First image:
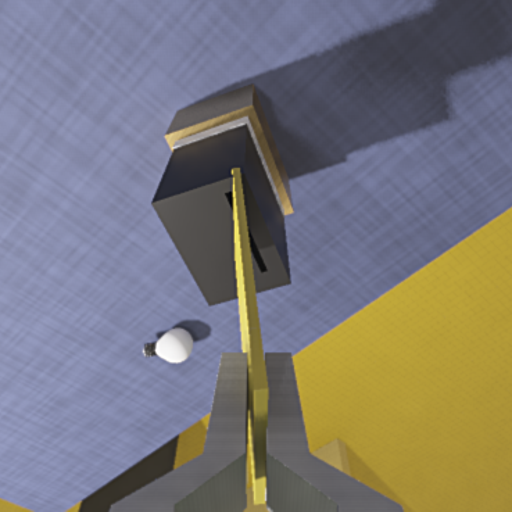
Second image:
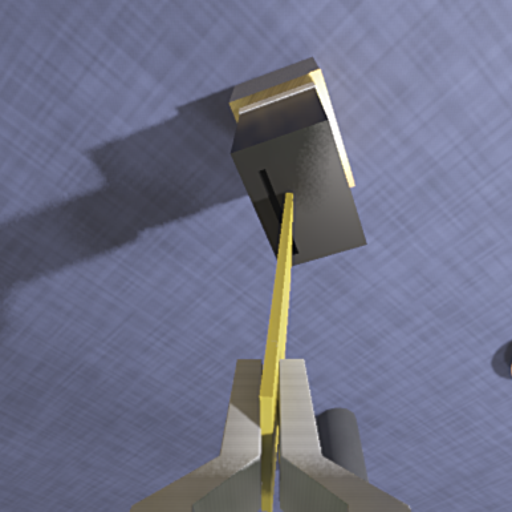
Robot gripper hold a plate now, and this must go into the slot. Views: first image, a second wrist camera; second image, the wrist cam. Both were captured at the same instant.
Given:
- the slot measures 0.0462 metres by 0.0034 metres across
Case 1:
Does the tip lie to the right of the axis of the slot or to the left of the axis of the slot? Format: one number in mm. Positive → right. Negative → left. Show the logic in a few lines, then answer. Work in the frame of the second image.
Tip at [288, 237], slot at [279, 214]
Gap along the axis ≈ 1.7 mm
Pushed straight in, it lands at [288, 235]
Its miss has a component of 7.7 px right
Scale that way ≈ 2.21 px/mm
Offset = 7.7 / 2.21 = 3.5 mm
Answer: 3.5

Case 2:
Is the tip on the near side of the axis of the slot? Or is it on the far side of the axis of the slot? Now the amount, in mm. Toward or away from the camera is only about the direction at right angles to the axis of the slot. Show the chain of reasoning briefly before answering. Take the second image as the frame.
The second image: tip at [288, 237], slot at [279, 214]
The first image: tip at [237, 215], slot at [247, 234]
Let g be the gap along the axis, d the offset away from the second image's camera, and s the offset to the right in the second image
s ≈ 3.5 mm
In the second image it looks 10.6 mm out along the axis: 0.51 g + 0.86 d - 0.02 s = 10.6
In the first image it looks -8.0 mm out along the axis: 0.58 g - 0.81 d + 0.08 s = -8.0
Solving: g = 1.7 mm, d = 11.4 mm
Answer: 11.4 mm to the far side

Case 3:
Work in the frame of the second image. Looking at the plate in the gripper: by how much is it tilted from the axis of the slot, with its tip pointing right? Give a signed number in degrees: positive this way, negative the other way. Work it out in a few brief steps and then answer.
Tip at [288, 237]
50 mm back along its center line: [280, 316]
If it were straight, that would be at [293, 318]
The difference has a component of 13.0 px left
At about 2.88 px/mm, that's 13.0 / 2.88 = 4.5 mm
Its back end leans asin(4.5 / 50) = 5° that way, so its tip points right
Answer: 5

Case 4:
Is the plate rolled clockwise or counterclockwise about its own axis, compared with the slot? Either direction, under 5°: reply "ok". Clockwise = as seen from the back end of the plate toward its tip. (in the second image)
clockwise

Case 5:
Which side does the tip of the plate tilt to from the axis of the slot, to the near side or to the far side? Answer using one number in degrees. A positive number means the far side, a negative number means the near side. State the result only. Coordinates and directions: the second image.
1

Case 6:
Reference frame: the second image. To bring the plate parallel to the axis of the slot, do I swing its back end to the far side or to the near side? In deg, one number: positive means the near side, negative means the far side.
-1
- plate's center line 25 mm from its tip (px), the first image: [240, 251]
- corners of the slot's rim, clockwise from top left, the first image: [224, 193], [231, 190], [268, 271], [261, 272]
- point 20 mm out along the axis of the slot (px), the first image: [246, 263]
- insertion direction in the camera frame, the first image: [0.00, -0.48, 0.88]
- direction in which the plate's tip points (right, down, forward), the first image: [-0.09, -0.48, 0.87]
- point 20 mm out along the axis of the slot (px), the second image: [280, 239]
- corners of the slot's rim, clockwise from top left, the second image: [257, 171], [265, 168], [299, 253], [292, 255]
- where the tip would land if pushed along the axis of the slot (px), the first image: [237, 213]

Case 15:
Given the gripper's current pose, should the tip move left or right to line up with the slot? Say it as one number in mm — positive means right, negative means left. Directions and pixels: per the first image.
4.8

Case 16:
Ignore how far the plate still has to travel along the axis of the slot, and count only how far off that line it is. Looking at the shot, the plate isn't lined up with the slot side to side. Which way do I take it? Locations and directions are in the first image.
Right
